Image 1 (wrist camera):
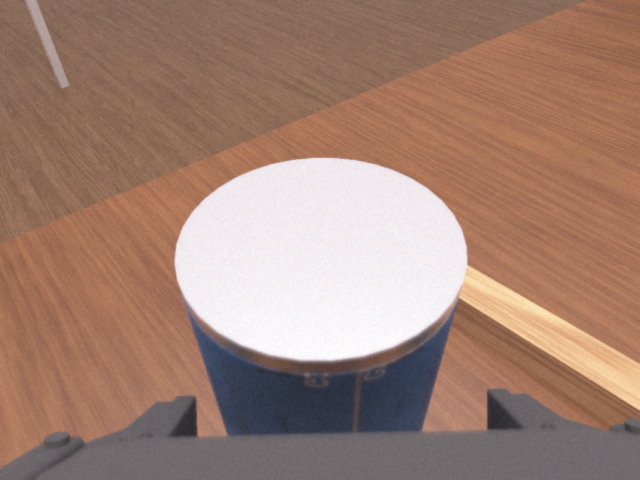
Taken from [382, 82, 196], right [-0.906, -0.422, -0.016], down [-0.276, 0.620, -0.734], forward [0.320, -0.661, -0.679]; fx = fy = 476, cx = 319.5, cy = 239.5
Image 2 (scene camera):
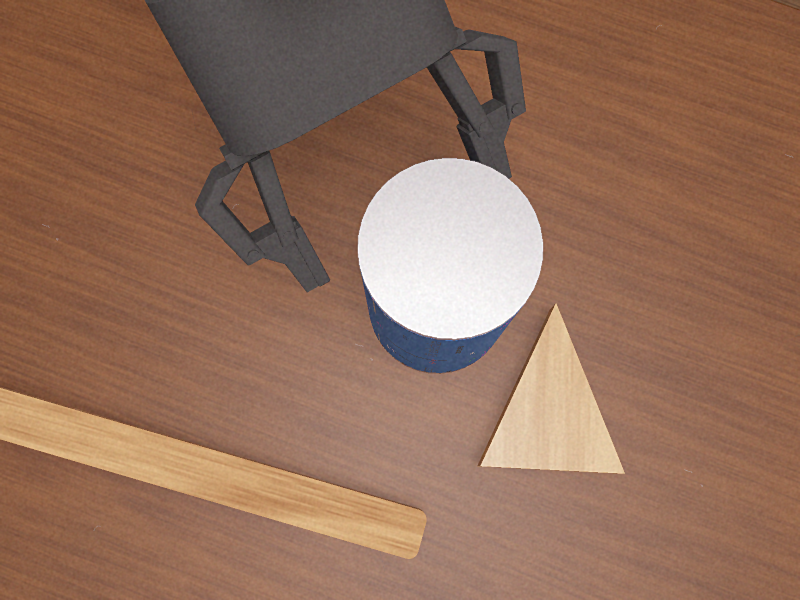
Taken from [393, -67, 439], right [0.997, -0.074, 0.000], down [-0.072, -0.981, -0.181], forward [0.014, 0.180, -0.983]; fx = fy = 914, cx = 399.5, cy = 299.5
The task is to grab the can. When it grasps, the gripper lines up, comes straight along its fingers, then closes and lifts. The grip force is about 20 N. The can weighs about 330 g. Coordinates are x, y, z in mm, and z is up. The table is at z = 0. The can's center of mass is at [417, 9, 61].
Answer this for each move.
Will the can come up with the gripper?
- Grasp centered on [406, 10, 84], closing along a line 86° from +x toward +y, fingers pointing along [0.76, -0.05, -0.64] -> Yes.
